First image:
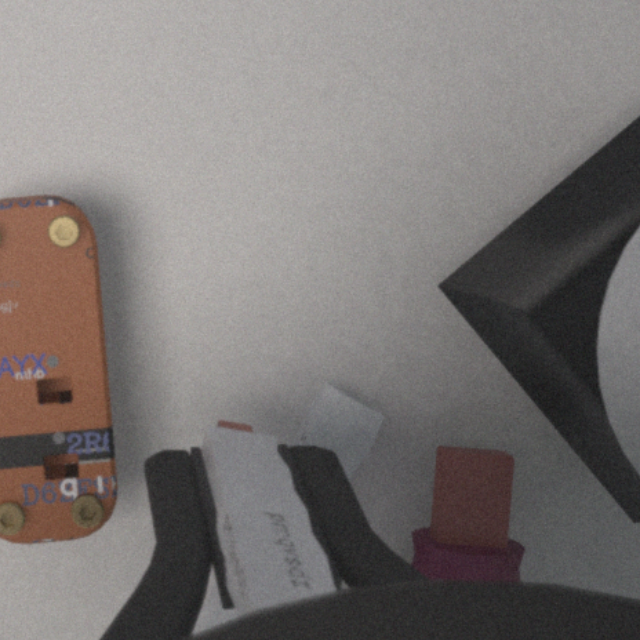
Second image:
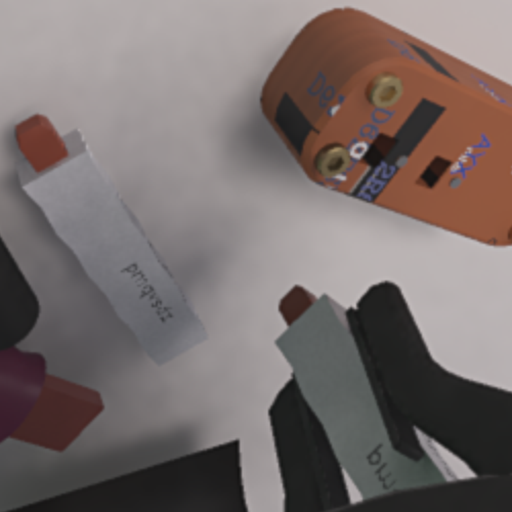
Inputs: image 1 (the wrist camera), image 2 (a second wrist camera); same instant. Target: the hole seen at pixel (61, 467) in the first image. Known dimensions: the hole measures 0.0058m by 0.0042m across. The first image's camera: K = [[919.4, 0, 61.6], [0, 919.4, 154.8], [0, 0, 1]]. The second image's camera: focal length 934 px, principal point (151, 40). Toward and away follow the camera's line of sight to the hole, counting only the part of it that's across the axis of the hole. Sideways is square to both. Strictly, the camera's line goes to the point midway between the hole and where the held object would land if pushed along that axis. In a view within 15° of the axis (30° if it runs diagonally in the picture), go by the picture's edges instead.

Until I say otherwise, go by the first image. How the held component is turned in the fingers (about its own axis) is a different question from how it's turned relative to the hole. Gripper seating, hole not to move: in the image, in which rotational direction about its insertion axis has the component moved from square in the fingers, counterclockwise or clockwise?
Clockwise

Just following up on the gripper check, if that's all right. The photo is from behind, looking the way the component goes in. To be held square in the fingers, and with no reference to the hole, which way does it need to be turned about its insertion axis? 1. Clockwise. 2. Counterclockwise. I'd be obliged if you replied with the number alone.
2

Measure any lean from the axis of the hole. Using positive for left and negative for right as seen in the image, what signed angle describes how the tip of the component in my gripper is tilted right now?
-6°

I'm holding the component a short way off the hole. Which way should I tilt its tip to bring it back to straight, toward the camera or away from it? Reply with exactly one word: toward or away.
away

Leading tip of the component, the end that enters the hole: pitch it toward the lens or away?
Away

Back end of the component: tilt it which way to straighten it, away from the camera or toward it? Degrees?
Toward the camera, 5°

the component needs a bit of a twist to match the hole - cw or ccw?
ccw

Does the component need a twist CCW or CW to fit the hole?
It needs a 14° twist CCW.

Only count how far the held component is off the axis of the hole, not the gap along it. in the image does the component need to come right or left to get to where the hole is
left

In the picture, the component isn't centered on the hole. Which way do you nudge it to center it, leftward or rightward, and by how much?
Leftward, 29.3 mm

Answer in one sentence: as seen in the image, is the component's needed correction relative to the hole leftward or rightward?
Its needed correction is leftward.
